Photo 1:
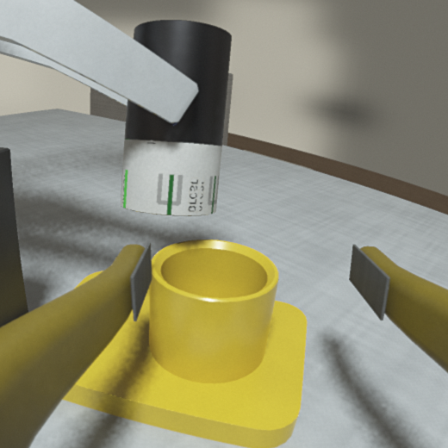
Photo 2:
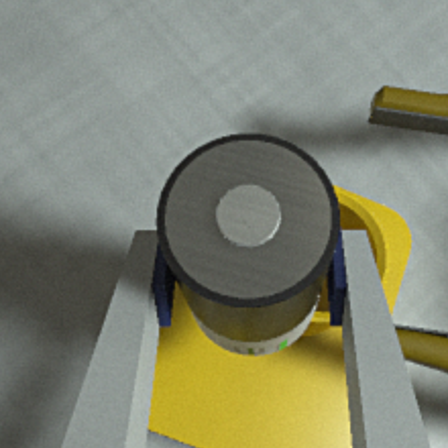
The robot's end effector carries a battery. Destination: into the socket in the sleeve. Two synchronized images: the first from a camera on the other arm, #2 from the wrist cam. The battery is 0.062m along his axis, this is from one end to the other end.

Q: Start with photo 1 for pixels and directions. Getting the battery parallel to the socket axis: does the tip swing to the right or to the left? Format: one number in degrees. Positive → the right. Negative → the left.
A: 1

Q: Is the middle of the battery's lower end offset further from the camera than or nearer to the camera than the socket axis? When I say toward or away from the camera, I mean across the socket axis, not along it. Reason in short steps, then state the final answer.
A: Photo 1: tip at (168, 208), socket at (215, 265)
Photo 2: tip at (253, 292), socket at (323, 252)
Let g be the gap along the axis, d the offset away from photo 1's camera, and s the offset to the right in photo 1
s ≈ -16.5 mm
In photo 1 it looks 18.2 mm out along the axis: 0.89 g + 0.46 d + 0.03 s = 18.2
In photo 2 it looks -20.4 mm out along the axis: 0.36 g - 0.64 d + 0.68 s = -20.4
Solving: g = 10.5 mm, d = 20.3 mm
Final answer: Further

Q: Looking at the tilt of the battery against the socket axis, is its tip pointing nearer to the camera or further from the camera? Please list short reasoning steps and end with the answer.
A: If it were straight, the battery would be seen about 70° from end-on
It's seen about 81° from end-on
Its rear end leans 81 - 70 = 11° further from the camera, so its tip points nearer to the camera
Final answer: Nearer
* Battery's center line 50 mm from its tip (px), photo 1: (180, 63)
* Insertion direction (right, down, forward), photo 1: [-0.07, 0.89, 0.45]
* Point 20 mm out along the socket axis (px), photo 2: (344, 233)
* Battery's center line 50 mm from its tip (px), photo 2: (249, 234)
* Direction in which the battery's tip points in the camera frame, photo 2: [0.00, 0.28, 0.96]
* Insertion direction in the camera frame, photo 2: [-0.20, 0.24, 0.95]
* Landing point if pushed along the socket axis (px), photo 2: (246, 299)
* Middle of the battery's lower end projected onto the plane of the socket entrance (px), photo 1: (167, 235)

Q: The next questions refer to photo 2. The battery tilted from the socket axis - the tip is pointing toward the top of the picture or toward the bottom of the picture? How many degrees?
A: Down, 2°

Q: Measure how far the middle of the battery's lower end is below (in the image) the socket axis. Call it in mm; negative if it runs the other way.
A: 14.3

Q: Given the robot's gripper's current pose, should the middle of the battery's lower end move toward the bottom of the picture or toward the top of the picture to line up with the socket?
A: Up

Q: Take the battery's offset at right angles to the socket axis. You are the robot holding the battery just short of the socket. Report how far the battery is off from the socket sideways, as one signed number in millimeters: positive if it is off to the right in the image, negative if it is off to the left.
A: -22.0 mm

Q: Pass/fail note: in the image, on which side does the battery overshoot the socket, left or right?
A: Left
